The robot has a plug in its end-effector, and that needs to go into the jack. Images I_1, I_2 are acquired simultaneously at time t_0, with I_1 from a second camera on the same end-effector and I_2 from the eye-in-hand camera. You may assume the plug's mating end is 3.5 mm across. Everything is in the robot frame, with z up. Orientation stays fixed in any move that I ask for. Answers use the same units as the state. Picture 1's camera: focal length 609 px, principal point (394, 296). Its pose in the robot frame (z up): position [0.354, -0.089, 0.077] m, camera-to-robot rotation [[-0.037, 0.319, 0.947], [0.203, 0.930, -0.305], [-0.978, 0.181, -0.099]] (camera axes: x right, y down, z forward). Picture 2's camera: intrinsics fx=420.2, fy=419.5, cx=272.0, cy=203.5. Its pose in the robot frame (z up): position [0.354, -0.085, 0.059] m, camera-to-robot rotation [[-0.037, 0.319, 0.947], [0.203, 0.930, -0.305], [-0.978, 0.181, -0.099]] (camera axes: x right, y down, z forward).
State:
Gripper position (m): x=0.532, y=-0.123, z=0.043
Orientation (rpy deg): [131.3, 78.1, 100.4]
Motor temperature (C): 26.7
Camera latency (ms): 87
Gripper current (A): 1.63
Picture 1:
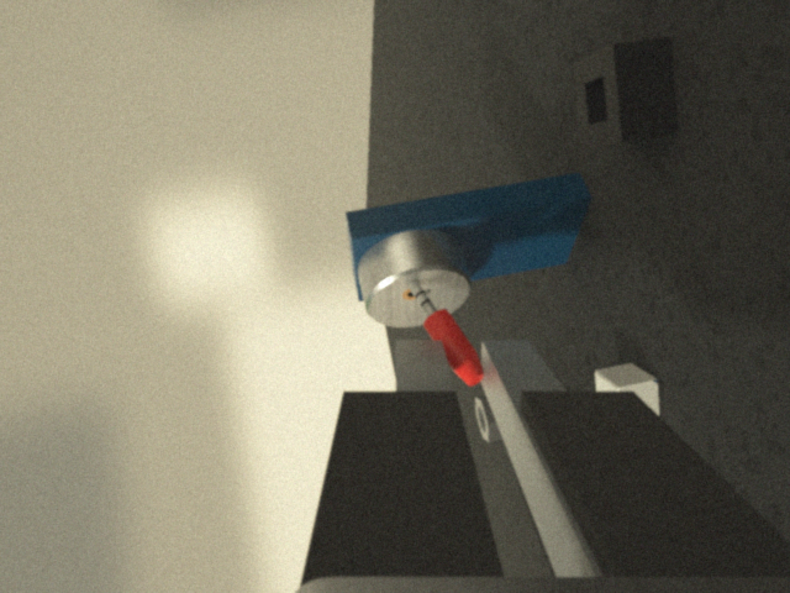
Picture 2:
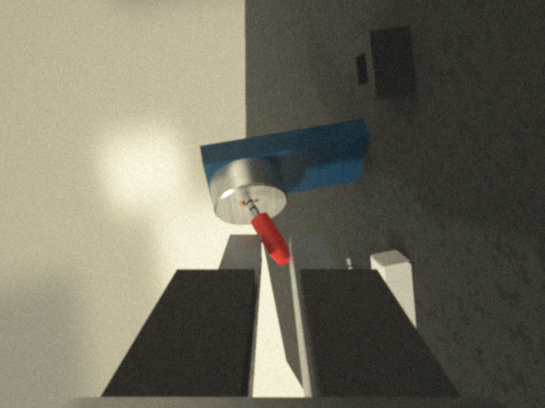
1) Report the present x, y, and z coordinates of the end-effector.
x=0.532, y=-0.123, z=0.043
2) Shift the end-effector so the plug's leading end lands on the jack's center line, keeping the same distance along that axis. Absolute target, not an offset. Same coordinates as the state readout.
x=0.538, y=-0.121, z=0.043
